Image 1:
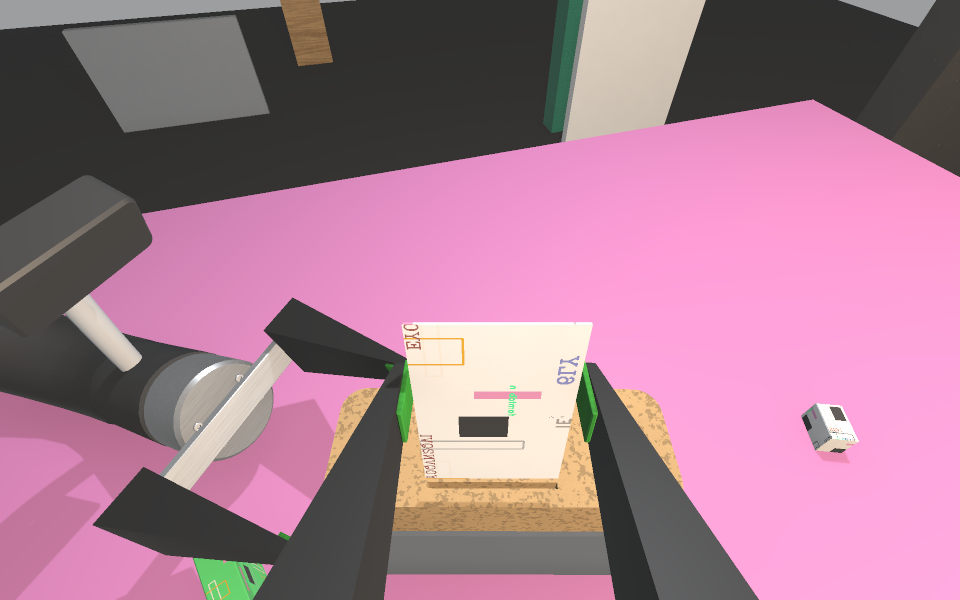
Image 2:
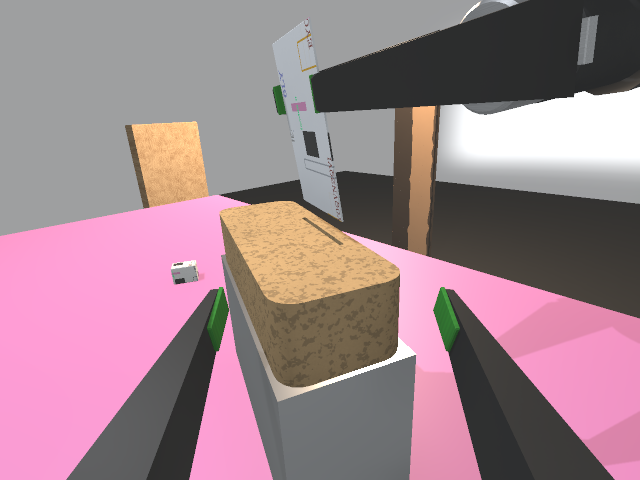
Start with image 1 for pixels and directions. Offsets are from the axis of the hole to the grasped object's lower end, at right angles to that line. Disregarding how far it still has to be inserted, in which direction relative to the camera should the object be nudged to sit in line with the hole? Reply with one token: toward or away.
away

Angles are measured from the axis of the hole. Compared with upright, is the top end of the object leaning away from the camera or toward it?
away

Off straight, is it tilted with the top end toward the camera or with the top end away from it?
Top away

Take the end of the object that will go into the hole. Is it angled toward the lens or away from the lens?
Toward the lens
